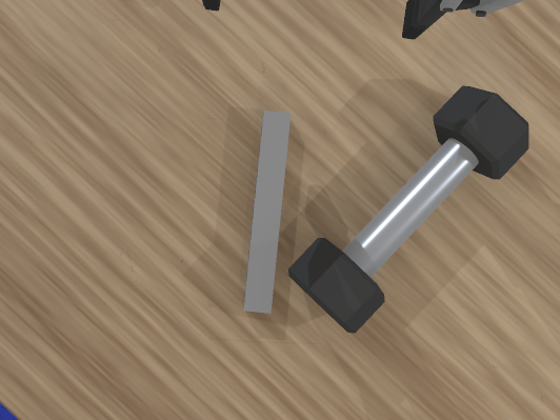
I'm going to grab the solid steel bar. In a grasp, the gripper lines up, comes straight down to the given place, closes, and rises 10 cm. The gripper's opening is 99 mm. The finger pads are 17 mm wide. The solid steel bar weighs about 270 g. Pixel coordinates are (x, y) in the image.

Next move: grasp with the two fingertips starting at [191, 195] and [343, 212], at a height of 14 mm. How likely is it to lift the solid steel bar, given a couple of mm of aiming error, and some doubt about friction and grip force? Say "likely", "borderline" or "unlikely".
borderline
